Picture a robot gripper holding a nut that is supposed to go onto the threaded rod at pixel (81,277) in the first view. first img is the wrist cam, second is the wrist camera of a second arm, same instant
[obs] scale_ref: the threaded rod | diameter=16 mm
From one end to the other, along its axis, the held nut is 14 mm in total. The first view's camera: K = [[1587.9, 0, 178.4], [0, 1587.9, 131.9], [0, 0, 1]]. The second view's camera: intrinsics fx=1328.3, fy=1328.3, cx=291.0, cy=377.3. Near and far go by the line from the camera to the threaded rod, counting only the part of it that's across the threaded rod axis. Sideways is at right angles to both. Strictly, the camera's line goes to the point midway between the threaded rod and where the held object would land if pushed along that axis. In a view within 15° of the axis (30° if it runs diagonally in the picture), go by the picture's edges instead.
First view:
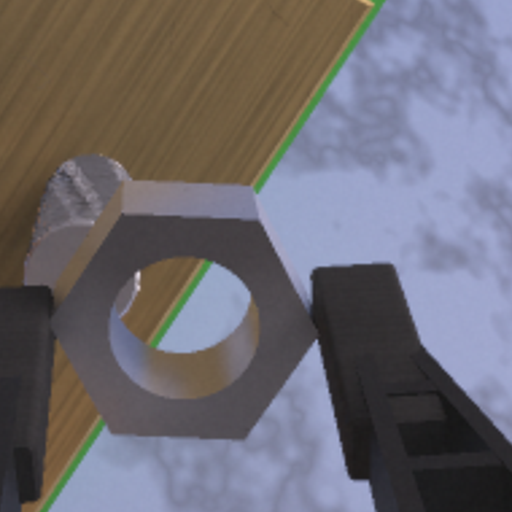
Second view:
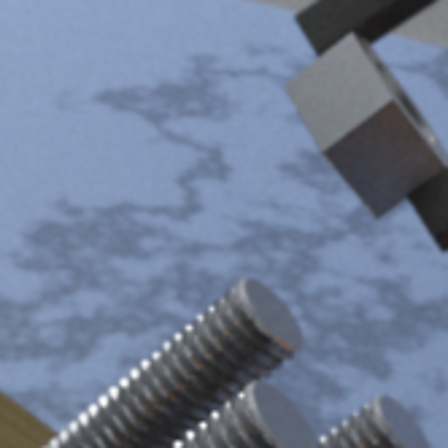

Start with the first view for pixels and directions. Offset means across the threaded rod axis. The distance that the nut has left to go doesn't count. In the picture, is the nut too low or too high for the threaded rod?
It's too high in the picture.
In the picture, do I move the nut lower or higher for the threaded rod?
Move it lower in the picture.
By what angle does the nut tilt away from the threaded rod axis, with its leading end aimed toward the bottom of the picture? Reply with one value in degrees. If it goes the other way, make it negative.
-5.8
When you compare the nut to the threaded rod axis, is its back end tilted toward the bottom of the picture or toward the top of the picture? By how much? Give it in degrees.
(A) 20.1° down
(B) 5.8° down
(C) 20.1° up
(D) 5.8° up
B
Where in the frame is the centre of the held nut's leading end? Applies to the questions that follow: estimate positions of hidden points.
[181, 287]
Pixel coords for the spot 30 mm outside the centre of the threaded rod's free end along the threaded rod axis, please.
[73, 339]
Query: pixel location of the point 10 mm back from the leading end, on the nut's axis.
[183, 317]
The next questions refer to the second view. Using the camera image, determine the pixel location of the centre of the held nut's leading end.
[338, 153]
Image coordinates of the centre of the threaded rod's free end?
[274, 312]
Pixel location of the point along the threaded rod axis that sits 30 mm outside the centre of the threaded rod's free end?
[411, 199]
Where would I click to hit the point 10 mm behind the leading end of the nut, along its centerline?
[387, 116]
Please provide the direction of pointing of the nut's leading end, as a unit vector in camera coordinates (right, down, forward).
[-0.79, 0.55, 0.27]
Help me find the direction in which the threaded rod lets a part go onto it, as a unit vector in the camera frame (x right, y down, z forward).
[-0.73, 0.59, 0.35]
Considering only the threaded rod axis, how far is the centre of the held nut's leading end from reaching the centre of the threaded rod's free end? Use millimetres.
24.9 mm
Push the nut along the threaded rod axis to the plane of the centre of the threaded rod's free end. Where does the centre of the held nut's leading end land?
[227, 249]
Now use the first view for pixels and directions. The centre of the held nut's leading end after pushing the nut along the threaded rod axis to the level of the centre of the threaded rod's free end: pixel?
[175, 242]
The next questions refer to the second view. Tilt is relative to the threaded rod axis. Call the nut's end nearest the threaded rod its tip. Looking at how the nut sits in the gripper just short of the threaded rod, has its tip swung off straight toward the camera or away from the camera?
Its tip has swung 4.4° toward the camera.
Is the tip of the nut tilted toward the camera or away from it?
toward
